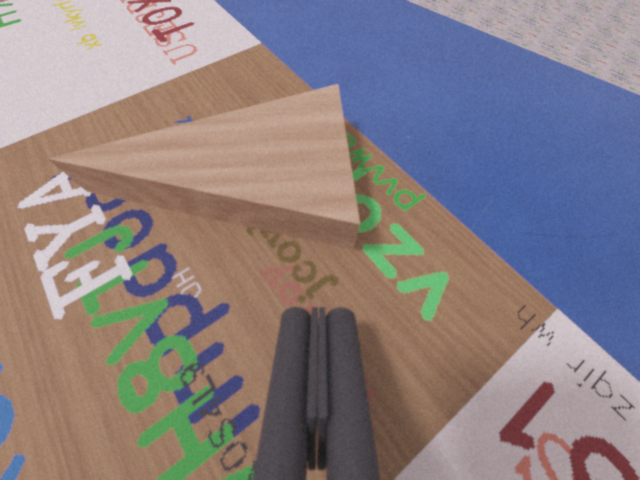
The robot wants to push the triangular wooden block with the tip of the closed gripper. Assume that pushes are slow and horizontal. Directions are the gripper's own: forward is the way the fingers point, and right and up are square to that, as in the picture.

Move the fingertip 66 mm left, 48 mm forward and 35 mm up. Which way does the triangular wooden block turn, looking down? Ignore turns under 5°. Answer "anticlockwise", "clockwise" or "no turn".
clockwise

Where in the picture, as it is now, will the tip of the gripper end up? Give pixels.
(162, 181)

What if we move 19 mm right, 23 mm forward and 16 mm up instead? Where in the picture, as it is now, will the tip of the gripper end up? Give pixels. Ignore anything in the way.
(370, 253)
